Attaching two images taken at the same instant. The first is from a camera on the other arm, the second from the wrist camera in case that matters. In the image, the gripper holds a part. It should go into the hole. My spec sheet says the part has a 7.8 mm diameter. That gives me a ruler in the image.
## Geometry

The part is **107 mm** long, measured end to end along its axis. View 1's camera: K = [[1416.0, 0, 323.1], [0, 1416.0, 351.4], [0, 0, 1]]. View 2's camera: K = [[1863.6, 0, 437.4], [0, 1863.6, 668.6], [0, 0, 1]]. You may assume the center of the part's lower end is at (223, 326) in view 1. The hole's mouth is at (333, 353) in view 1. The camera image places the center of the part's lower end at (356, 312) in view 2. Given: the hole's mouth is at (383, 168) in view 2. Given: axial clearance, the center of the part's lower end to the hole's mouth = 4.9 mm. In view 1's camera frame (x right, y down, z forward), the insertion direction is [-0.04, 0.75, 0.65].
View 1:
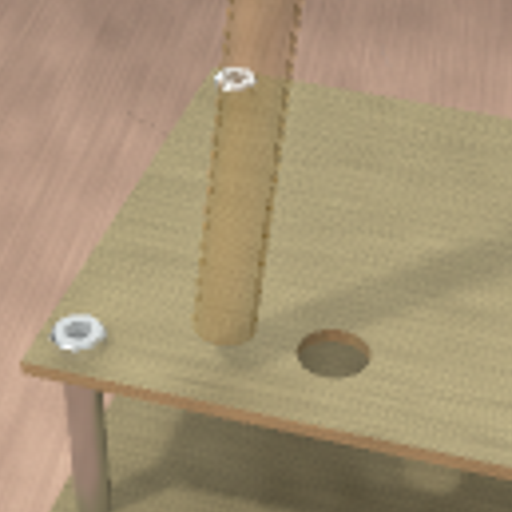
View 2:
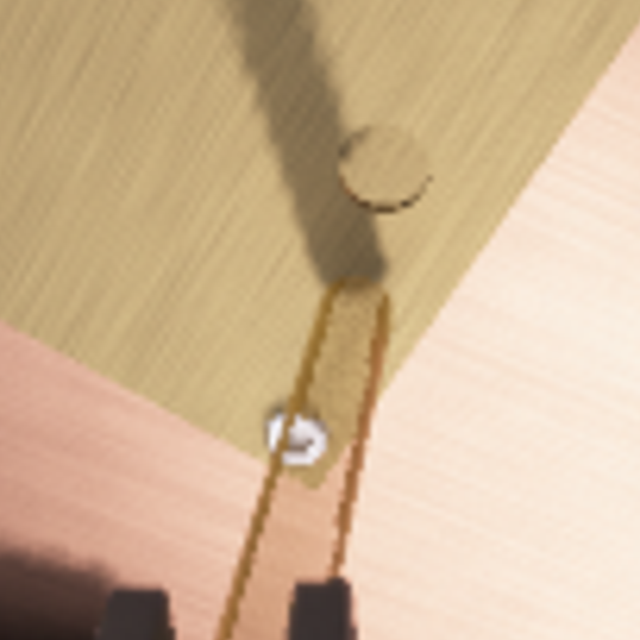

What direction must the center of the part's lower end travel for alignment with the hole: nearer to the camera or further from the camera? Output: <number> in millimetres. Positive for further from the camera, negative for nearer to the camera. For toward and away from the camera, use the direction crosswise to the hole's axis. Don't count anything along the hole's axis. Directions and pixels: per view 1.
1
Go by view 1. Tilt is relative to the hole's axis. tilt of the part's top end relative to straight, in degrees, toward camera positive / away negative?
-3°
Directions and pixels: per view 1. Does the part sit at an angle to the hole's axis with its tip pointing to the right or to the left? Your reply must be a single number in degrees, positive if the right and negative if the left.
-6
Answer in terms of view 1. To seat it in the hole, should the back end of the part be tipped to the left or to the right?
left
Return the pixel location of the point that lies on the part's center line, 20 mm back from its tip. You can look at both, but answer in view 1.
(241, 186)
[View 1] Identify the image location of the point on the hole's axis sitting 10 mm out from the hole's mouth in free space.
(337, 291)
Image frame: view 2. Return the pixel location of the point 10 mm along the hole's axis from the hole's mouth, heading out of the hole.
(379, 207)
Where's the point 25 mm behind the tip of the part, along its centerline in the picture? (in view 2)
(333, 401)
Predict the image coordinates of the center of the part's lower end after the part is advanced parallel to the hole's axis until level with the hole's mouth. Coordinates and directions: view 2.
(358, 292)
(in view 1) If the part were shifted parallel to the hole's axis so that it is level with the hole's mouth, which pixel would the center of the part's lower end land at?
(224, 356)
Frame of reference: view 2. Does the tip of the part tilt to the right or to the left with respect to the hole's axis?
right
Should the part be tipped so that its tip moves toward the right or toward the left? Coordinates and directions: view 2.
Its tip should move toward the left.
